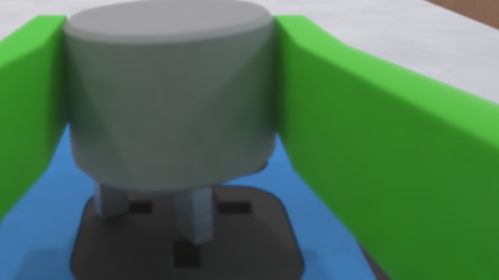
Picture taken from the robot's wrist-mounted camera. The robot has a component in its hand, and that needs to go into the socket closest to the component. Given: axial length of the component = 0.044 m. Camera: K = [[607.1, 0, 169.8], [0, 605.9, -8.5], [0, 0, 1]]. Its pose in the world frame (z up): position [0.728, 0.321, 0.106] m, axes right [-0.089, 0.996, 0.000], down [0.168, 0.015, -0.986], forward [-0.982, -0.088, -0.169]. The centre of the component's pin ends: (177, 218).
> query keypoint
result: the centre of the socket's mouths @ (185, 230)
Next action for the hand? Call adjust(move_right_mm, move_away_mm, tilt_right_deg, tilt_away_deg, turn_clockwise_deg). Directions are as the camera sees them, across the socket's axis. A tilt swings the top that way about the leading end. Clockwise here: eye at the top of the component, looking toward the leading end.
adjust(1.7, -2.9, 3, -1, 26)

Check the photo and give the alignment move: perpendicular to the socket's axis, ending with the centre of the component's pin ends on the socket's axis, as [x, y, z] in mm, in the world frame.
[2.8, 1.9, 0.0]

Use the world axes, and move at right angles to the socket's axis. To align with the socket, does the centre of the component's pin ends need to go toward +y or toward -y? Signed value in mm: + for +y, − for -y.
1.9

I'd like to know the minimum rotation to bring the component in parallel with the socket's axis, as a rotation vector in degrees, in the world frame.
[-3, 1, 0]

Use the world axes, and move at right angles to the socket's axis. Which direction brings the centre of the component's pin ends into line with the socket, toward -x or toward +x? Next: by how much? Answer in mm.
2.8 mm +x

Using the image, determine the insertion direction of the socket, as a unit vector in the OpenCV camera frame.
[0.00, 0.99, 0.17]

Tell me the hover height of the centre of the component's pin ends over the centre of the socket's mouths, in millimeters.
1.1

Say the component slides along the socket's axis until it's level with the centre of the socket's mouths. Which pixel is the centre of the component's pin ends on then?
(177, 223)

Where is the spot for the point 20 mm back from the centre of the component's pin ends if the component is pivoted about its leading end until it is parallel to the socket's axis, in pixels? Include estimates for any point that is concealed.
(177, 128)
